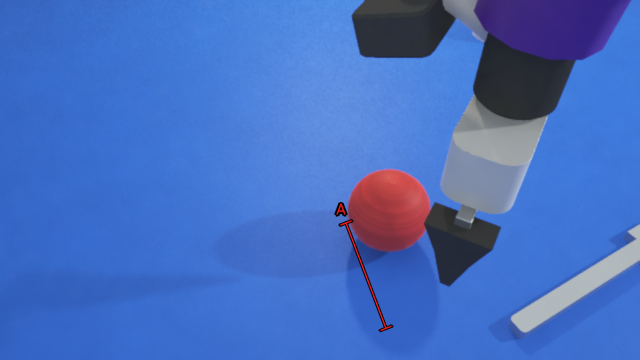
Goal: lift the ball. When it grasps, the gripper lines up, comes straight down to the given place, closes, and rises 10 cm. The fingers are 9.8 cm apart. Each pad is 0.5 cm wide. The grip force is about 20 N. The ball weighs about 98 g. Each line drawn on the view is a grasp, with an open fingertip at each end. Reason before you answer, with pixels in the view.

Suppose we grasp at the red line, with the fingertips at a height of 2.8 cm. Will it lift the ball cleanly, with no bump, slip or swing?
Open fingertips: (345, 222) and (386, 328)
Way in: a finger hits the ball at (352, 207).
Answer: No
